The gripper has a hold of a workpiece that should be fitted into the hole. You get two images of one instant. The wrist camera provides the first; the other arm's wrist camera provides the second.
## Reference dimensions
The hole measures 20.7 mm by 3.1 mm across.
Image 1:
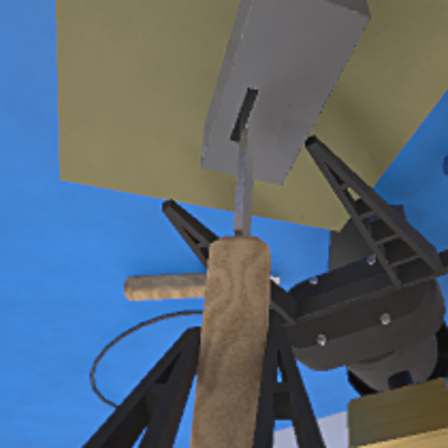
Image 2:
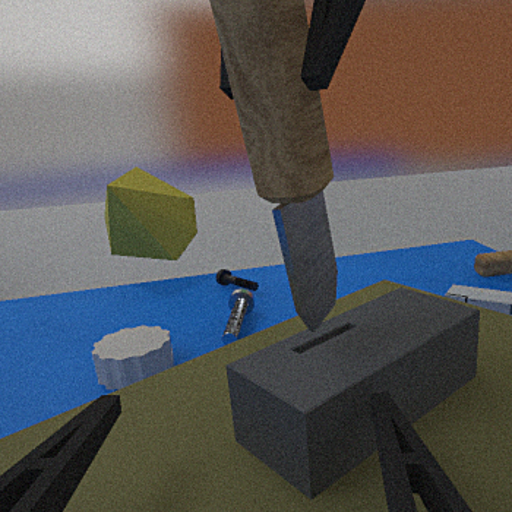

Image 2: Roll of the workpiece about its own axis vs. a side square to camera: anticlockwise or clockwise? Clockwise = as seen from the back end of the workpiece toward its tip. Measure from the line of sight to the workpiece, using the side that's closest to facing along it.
clockwise

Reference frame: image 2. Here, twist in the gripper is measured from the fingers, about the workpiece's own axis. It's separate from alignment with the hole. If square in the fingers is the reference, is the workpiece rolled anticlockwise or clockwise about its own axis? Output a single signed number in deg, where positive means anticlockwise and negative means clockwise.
0

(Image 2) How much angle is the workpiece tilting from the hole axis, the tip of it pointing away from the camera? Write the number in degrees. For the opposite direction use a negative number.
8

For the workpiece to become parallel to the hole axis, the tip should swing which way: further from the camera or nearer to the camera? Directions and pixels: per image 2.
nearer

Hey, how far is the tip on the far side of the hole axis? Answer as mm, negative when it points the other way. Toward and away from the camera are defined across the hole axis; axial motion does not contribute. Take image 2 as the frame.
-3.4

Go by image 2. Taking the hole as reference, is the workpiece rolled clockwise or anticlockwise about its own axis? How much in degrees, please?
anticlockwise, 21 degrees

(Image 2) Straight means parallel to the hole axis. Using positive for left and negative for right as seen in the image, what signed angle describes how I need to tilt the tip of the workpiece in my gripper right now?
7°

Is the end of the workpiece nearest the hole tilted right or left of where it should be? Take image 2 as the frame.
right
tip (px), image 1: [248, 141]
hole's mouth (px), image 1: [243, 117]
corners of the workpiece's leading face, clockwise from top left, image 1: [244, 127], [248, 128], [252, 154], [248, 154]
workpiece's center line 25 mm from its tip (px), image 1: [243, 218]
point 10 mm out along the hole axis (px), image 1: [242, 140]
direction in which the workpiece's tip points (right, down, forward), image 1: [-0.02, -0.89, 0.46]
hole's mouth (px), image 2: [326, 336]
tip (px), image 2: [323, 317]
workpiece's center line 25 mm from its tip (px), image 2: [304, 225]
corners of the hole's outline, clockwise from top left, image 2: [291, 349], [349, 322], [357, 325], [299, 353]
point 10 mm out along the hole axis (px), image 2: [324, 301]
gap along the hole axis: 7.0 mm
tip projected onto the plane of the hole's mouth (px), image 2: [325, 342]
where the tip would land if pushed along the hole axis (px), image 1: [248, 125]
